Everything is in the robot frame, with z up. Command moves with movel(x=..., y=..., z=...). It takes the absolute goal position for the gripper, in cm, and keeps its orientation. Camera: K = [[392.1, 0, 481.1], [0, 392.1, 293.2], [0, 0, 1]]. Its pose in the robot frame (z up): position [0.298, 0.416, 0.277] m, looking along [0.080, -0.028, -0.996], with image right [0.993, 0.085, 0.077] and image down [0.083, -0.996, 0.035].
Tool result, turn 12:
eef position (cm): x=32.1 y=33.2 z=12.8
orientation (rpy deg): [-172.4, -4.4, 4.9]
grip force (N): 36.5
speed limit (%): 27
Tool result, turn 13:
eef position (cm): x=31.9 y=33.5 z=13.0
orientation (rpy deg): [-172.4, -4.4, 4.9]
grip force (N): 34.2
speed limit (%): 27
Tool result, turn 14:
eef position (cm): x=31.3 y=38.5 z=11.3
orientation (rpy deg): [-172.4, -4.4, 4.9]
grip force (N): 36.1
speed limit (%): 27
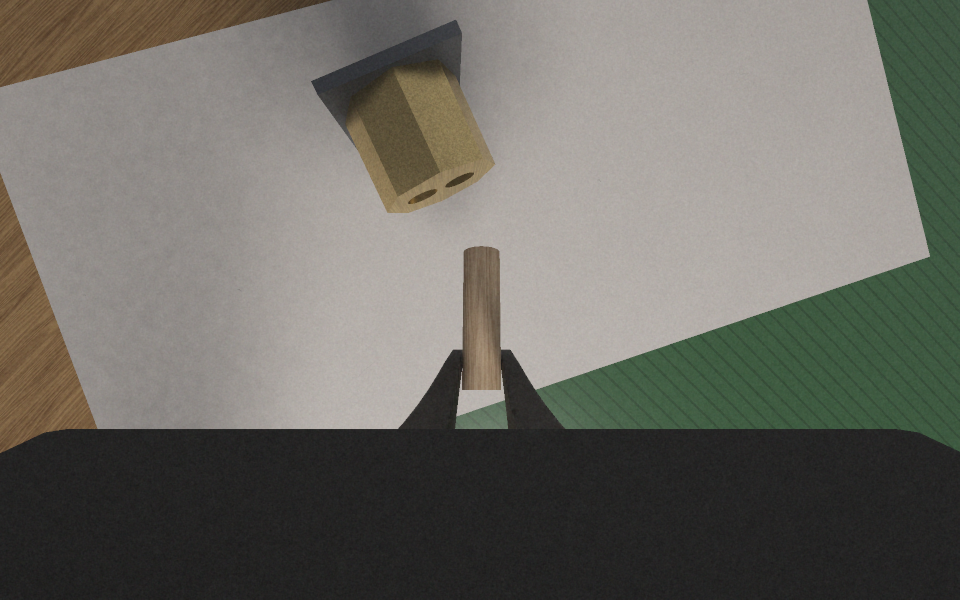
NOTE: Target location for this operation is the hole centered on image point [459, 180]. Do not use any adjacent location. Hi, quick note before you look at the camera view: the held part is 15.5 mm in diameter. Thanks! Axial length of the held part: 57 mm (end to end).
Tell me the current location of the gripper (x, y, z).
x=31.3 y=38.5 z=11.3
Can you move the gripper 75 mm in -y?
movel(x=31.3, y=31.0, z=11.3)
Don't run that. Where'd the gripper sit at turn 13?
x=31.9 y=33.5 z=13.0
